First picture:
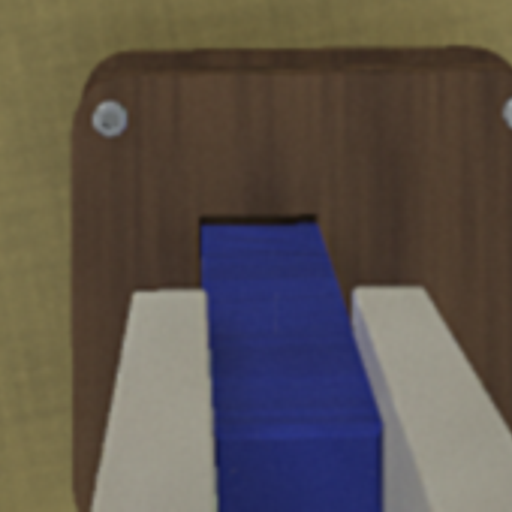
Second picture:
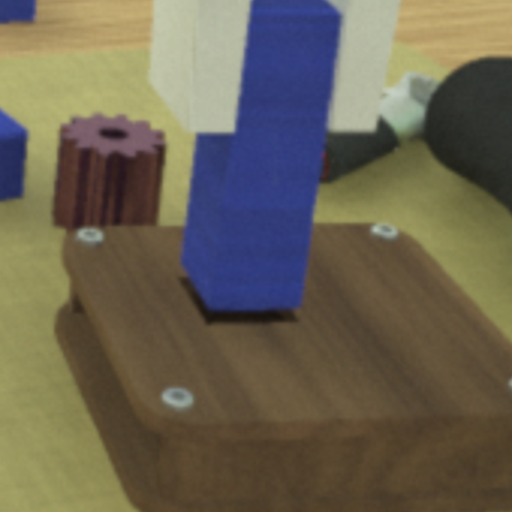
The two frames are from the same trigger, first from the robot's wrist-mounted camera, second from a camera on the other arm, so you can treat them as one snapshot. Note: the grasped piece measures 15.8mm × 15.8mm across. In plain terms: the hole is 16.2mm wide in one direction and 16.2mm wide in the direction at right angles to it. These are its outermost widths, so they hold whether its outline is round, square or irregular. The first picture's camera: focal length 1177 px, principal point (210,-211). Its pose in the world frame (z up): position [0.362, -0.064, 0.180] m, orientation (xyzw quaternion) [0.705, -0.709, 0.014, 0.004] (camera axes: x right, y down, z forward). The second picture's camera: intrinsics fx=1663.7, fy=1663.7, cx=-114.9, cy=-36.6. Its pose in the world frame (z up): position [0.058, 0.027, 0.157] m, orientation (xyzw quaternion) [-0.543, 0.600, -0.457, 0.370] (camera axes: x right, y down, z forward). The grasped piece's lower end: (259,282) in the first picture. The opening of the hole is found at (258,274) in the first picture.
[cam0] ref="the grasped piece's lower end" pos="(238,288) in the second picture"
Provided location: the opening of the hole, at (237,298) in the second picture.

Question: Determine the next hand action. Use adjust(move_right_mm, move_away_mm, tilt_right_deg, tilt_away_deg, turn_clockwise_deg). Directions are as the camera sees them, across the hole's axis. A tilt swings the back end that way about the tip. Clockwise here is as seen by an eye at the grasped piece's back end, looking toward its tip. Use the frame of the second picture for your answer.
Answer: adjust(-0.1, 0.2, 0, 0, 0)

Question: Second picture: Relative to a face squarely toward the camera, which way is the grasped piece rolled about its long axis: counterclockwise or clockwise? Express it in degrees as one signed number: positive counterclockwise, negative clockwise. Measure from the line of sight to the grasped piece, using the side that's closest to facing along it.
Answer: +23
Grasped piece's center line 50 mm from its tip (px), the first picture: (295,497)
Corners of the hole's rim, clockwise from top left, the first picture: (199,216), (317,214), (318,333), (200,335)
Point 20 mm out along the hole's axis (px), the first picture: (269,340)
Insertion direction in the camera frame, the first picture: [-0.03, 0.02, 1.00]
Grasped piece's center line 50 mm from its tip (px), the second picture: (274,11)
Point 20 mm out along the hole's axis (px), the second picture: (251,192)
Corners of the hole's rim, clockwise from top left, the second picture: (176,276), (265,274), (300,322), (206,324)
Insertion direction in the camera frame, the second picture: [-0.05, 0.95, 0.31]
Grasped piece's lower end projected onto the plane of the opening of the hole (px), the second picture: (237,299)
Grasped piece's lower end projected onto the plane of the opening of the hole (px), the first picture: (258,276)
